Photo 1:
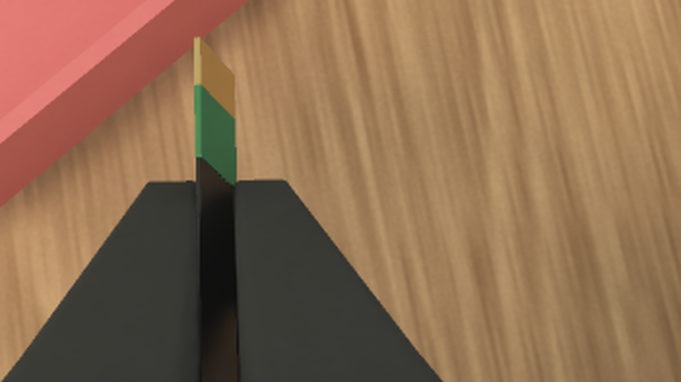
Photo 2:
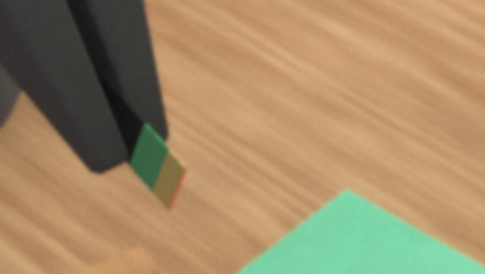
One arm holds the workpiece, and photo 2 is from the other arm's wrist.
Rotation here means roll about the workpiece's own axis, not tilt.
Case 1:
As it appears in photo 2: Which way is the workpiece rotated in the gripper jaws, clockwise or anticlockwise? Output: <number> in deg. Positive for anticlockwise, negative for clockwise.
-22
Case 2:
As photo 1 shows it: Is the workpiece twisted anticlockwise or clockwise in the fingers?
anticlockwise
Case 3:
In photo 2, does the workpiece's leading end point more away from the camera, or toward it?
toward
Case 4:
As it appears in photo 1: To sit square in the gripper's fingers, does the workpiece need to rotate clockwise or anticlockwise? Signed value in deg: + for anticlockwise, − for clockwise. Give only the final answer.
-22
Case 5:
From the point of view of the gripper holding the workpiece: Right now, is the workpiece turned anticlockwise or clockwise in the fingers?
anticlockwise
